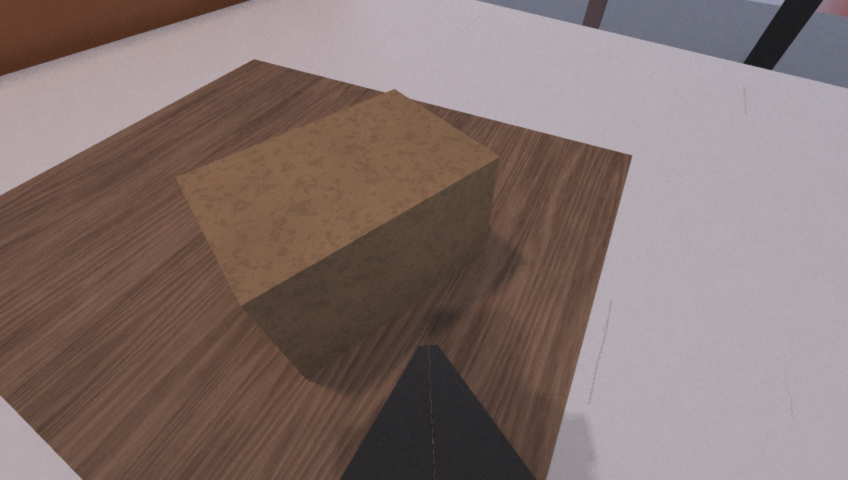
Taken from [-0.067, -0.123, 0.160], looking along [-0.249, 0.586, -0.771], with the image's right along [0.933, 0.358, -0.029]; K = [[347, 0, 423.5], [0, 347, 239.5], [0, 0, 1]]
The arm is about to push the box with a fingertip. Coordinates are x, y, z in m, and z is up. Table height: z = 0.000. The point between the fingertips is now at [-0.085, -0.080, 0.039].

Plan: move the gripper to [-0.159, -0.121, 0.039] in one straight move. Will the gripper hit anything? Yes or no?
No

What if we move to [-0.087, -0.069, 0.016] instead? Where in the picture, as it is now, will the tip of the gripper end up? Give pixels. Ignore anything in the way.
[433, 352]

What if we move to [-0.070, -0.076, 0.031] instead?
[470, 366]
